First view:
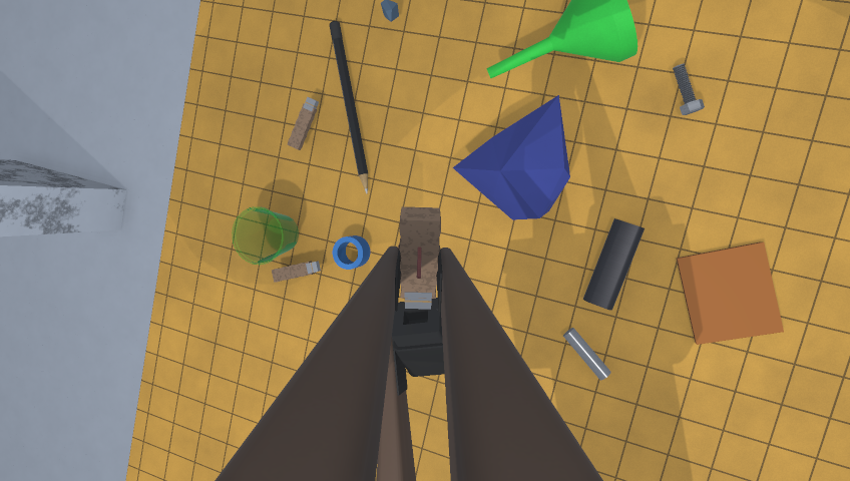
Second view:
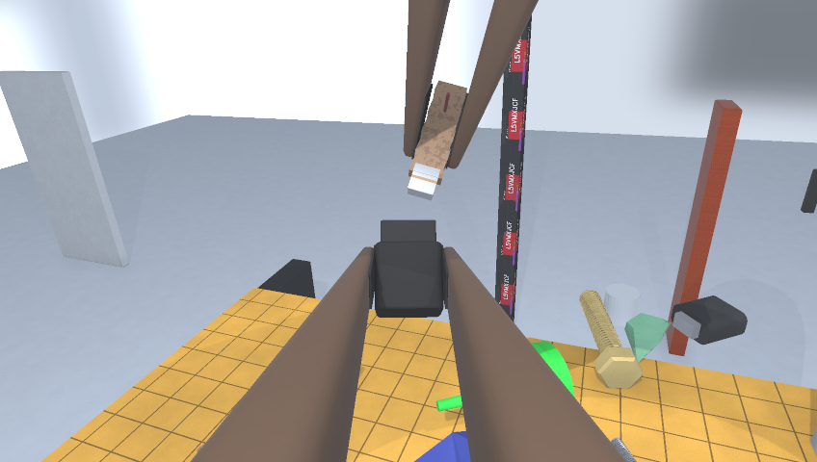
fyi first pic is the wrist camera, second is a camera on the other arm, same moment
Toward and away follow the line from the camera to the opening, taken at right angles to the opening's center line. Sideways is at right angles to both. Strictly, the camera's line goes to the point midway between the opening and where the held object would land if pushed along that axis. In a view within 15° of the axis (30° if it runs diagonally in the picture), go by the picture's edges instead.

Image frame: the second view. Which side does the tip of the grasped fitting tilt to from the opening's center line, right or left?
Left
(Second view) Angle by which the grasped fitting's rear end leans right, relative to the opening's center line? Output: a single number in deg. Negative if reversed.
+17
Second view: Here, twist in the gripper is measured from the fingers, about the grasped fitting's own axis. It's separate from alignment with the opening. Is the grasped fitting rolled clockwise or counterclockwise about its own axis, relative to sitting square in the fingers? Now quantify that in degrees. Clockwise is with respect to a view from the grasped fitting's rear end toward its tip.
0 deg
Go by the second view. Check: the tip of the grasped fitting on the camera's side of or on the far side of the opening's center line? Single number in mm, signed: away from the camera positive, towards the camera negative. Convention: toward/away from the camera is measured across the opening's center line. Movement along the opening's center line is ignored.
-1.7
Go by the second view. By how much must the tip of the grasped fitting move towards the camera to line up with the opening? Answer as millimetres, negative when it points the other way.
-1.7
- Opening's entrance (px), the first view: [415, 316]
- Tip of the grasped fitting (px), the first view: [418, 302]
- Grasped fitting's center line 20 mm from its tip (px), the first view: [419, 264]
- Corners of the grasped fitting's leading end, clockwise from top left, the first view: [406, 295], [430, 296], [430, 309], [405, 308]
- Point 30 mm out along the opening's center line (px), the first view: [387, 262]
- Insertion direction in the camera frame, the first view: [0.26, 0.64, 0.72]
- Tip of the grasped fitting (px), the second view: [419, 194]
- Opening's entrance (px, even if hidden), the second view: [407, 227]
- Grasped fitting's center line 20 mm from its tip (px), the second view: [436, 140]
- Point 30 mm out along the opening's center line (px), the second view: [406, 143]
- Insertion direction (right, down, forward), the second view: [0.01, 0.94, -0.33]
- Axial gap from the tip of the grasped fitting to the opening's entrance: 10.5 mm
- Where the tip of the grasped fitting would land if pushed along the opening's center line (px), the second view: [420, 225]
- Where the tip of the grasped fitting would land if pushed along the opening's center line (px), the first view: [426, 319]
